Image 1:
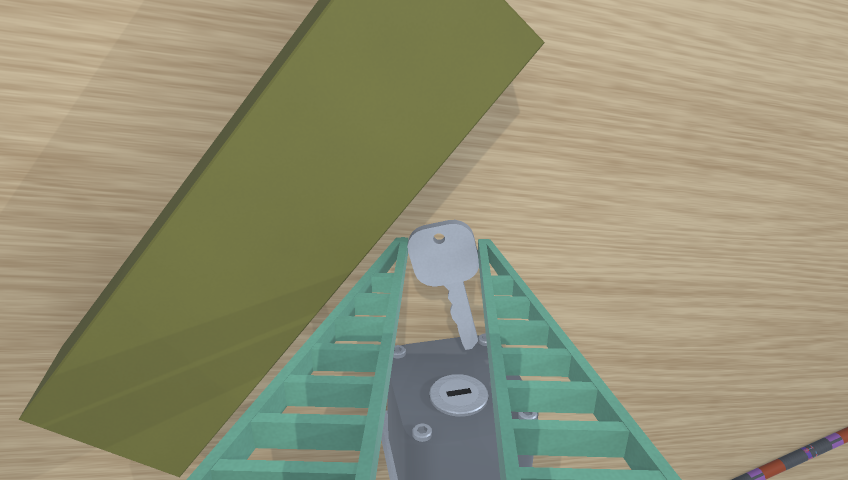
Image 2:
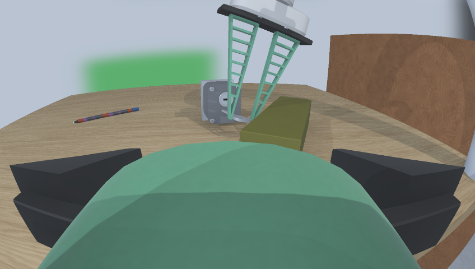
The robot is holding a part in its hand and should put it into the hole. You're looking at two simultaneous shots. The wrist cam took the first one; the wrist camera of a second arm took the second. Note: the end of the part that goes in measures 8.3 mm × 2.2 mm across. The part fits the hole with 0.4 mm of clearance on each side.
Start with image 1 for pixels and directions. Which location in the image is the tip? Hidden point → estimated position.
(468, 347)
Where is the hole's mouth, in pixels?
(458, 392)
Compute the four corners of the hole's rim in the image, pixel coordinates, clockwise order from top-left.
(445, 391), (469, 387), (472, 393), (447, 396)
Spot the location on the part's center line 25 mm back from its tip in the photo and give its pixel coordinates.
(454, 292)
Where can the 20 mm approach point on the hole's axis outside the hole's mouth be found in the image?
(460, 346)
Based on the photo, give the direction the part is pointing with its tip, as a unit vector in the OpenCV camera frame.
[0.23, 0.86, 0.45]
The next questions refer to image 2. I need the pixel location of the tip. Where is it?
(223, 110)
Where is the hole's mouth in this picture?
(226, 99)
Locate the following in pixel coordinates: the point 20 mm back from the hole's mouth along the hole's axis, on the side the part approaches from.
(230, 102)
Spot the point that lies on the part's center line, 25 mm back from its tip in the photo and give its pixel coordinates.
(232, 114)
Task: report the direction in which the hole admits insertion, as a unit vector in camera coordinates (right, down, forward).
[-0.32, -0.36, 0.88]
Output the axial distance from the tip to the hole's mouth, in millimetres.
9.6
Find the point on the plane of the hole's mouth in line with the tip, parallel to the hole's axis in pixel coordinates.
(221, 108)
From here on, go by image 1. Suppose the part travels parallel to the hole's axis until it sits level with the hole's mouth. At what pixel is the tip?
(467, 368)
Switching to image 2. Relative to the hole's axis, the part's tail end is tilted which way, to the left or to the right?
Right
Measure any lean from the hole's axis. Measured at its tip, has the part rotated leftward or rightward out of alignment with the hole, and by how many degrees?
Leftward, 14.4°
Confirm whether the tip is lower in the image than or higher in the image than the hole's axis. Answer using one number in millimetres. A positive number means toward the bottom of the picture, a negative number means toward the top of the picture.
12.5
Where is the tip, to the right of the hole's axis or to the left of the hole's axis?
Left
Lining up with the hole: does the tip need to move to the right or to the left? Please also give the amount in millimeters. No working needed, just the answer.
7.3 mm right
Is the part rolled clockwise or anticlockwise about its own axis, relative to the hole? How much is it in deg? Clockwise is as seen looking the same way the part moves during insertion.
15.0° clockwise
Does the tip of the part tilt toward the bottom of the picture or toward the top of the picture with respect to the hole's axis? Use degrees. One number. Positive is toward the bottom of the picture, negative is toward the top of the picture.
-1.4
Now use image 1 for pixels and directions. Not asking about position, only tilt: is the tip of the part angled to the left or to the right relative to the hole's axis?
Right
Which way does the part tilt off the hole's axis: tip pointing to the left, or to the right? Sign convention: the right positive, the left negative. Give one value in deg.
14.0
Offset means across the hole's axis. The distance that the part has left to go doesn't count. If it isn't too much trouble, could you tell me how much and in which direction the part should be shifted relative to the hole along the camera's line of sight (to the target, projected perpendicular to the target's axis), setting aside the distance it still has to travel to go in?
14.2 mm toward the camera
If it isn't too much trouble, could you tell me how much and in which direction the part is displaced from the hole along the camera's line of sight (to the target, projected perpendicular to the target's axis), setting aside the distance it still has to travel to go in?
14.2 mm away from the camera
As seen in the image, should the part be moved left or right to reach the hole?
Left
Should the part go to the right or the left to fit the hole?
It should go to the left.
